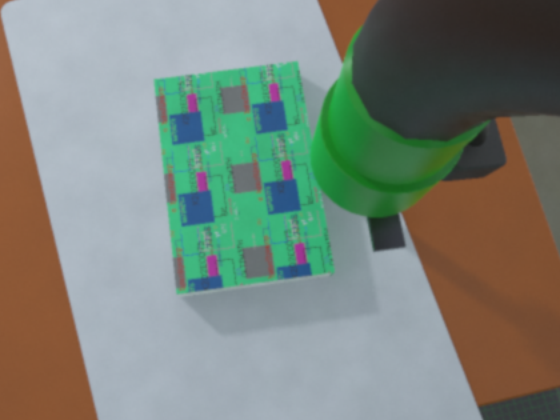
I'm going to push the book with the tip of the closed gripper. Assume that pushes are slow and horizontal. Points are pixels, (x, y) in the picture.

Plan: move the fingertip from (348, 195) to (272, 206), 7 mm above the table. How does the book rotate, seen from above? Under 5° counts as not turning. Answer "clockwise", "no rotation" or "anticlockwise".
clockwise
